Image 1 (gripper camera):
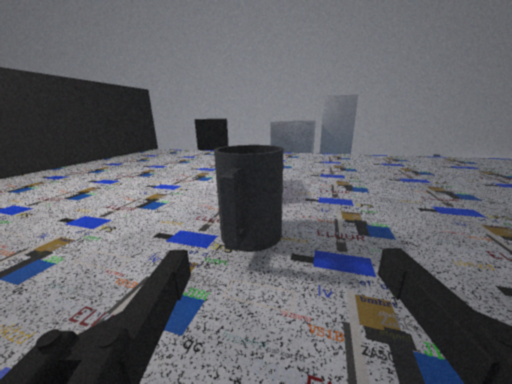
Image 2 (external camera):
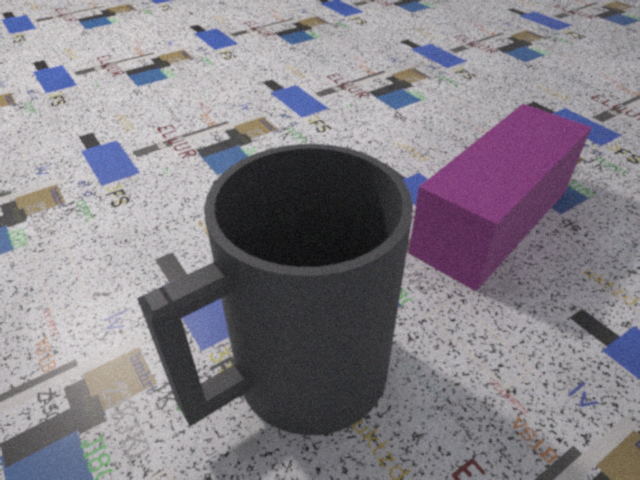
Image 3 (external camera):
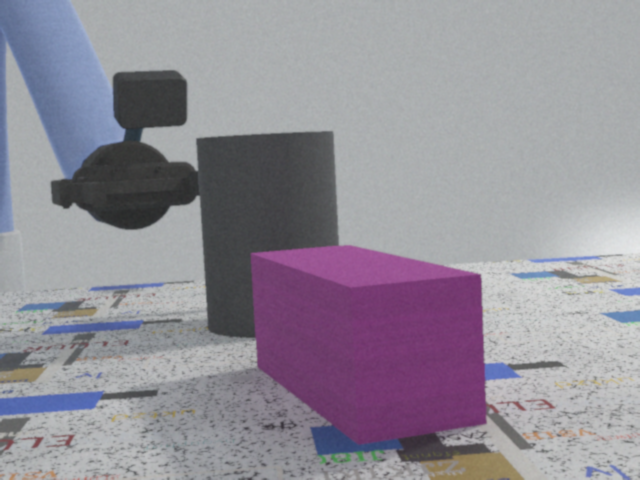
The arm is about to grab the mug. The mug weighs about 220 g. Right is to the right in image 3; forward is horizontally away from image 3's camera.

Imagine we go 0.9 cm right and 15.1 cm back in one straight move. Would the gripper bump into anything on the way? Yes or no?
Yes
